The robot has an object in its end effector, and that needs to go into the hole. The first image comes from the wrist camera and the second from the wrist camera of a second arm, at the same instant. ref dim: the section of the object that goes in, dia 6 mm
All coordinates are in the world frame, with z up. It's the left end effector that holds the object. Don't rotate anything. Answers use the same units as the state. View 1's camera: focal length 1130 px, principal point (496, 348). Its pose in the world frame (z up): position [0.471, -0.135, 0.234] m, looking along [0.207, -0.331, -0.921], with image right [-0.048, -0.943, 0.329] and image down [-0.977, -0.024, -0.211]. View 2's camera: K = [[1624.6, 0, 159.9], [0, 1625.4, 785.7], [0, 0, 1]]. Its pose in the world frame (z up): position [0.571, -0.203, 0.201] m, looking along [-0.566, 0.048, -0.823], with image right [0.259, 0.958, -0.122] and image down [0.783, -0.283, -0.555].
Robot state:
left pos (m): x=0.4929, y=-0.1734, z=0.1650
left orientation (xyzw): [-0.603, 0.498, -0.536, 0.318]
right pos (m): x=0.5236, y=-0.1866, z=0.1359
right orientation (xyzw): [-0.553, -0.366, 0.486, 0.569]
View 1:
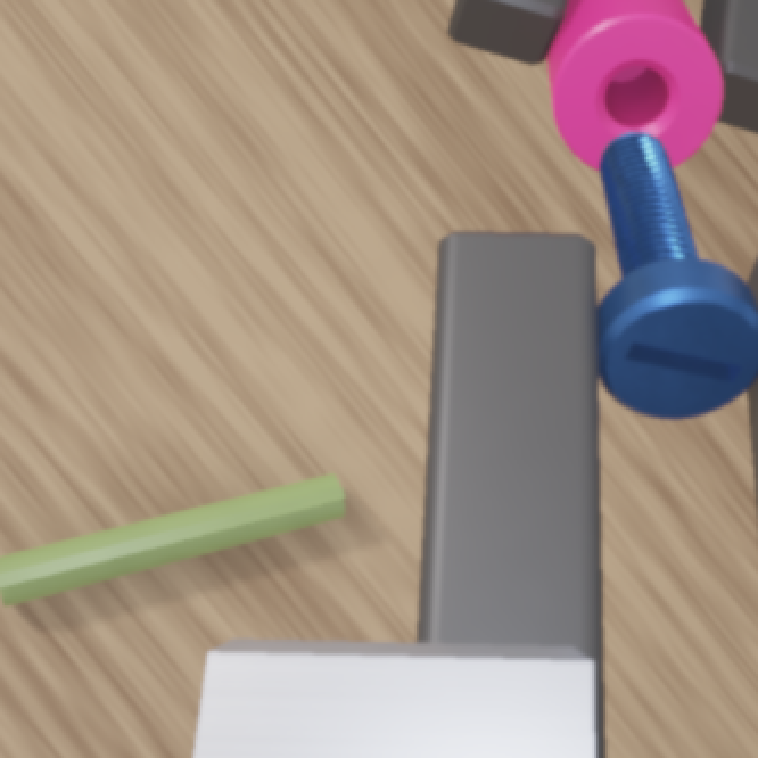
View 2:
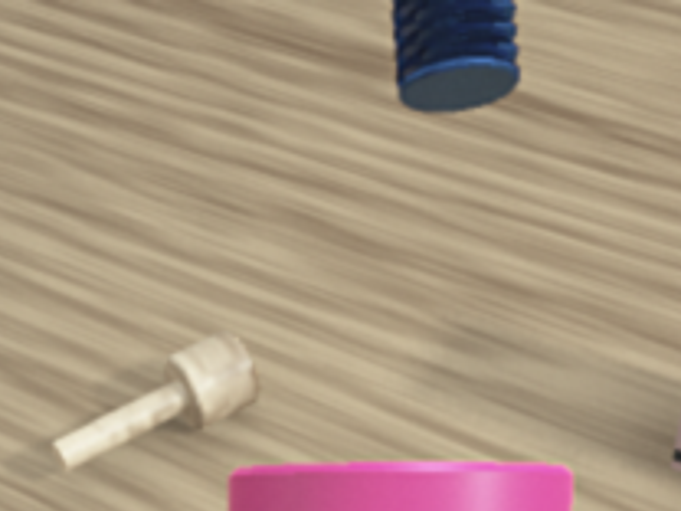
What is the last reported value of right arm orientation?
[-0.553, -0.366, 0.486, 0.569]

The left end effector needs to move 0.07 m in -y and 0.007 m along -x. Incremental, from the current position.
x=-0.0070, y=-0.0700, z=0.0000
